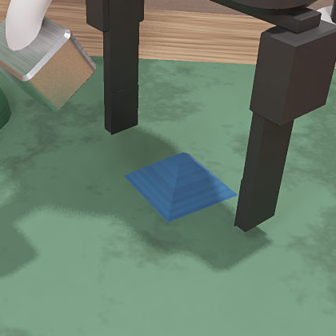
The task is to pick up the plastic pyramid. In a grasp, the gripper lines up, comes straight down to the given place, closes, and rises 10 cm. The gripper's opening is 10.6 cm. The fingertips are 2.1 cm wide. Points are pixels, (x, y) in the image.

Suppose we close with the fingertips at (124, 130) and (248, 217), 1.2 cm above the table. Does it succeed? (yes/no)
no
